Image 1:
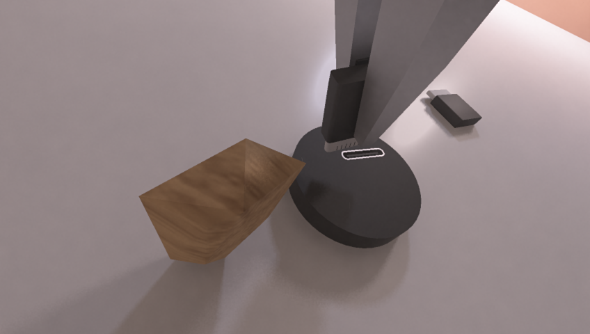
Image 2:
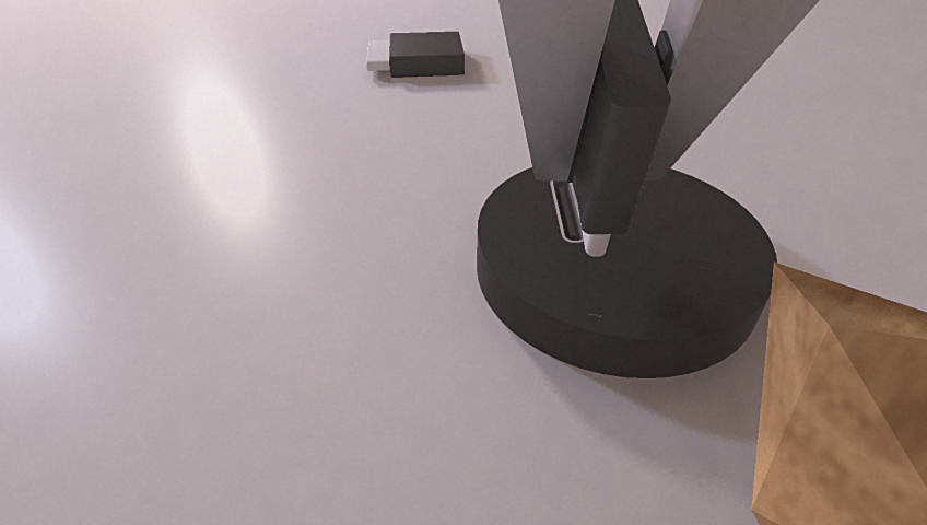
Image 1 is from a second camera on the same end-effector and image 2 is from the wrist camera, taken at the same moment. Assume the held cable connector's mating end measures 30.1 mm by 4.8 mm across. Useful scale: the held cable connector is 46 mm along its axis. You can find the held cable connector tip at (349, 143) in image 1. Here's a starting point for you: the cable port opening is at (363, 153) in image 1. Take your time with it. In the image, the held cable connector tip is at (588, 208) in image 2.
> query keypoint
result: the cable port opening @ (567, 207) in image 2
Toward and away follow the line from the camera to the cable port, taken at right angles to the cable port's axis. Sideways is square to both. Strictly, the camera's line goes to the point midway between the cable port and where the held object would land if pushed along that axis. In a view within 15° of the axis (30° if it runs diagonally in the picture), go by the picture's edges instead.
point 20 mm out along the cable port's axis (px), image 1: (380, 131)
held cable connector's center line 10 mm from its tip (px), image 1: (353, 131)
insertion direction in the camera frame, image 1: [-0.26, 0.60, 0.76]
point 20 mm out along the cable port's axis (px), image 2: (576, 146)
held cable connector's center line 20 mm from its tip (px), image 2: (601, 149)
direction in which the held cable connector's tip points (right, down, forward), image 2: [0.03, 0.57, 0.82]
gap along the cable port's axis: 12 mm
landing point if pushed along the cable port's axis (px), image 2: (581, 246)
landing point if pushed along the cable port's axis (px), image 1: (340, 157)
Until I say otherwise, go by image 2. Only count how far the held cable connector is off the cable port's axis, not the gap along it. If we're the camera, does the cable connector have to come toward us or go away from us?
away from us
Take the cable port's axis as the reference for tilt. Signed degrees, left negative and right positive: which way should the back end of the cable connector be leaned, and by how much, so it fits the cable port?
-1.6°
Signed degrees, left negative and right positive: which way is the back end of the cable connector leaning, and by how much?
+1.6°
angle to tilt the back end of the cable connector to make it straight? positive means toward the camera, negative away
-14.0°
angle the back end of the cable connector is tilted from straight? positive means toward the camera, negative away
+14.0°
